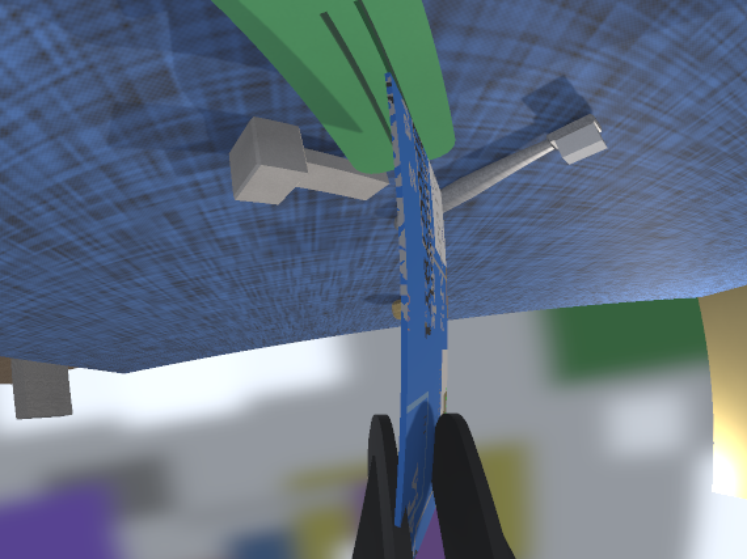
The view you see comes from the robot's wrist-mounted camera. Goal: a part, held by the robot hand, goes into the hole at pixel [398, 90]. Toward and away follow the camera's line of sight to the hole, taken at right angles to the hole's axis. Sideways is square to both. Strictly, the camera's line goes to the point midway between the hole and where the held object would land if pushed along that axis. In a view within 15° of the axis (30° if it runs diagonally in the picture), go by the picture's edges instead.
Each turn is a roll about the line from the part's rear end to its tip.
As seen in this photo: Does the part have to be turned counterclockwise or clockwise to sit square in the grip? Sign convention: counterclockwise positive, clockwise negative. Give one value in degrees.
-26

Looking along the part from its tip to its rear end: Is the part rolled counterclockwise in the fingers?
No

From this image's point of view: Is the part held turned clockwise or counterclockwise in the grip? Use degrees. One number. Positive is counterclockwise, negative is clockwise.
26
